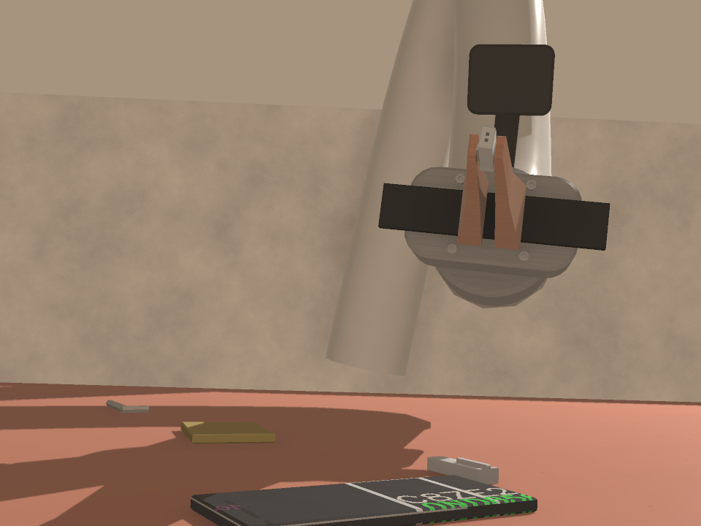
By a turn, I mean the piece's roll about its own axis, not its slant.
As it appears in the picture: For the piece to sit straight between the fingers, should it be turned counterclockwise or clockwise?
counterclockwise
